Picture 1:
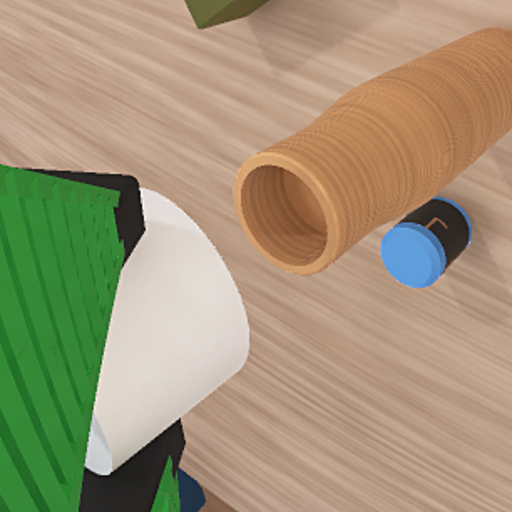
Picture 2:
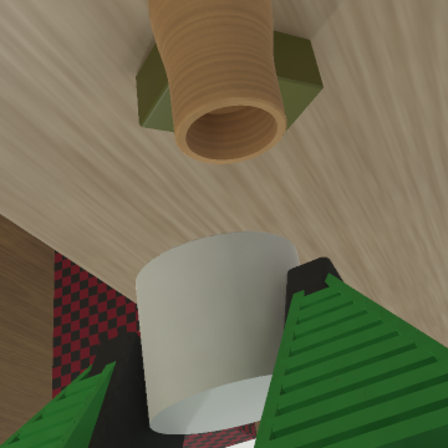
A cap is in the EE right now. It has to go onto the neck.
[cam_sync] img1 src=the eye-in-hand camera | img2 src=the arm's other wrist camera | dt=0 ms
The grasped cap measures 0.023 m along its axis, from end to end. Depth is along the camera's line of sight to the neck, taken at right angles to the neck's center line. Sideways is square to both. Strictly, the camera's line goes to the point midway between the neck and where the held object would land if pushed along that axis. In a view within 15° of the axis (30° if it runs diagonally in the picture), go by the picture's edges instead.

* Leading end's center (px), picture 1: [173, 285]
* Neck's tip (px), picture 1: [282, 216]
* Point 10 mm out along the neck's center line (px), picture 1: [243, 243]
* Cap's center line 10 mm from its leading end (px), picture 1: [115, 322]
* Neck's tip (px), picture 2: [232, 133]
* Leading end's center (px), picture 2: [217, 268]
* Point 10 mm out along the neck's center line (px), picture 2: [239, 175]
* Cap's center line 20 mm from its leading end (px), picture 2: [238, 387]
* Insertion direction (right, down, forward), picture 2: [-0.20, -0.76, 0.62]
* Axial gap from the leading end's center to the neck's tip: 29.0 mm
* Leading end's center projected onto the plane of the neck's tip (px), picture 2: [199, 133]
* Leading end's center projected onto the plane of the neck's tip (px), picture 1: [303, 198]
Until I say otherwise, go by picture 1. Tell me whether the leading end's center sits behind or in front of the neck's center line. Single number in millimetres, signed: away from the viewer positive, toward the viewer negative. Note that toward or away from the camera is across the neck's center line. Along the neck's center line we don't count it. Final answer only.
-6.7
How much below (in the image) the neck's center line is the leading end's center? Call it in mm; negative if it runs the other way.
-0.6
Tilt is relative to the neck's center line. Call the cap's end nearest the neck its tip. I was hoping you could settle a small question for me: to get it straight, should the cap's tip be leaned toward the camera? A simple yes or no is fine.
No
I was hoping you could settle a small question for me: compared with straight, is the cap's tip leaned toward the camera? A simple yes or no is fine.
Yes
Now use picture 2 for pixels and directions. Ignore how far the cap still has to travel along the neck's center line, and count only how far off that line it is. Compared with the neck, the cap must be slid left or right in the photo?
Right
